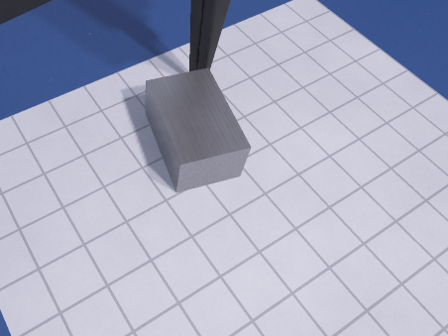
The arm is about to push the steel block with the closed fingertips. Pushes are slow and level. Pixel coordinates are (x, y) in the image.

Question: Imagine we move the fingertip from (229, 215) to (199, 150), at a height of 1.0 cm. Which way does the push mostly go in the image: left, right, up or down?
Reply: up

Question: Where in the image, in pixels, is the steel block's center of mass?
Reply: (192, 128)

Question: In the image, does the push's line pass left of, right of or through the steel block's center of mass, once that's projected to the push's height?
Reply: Through it

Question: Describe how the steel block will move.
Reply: It slides along with almost no turn.
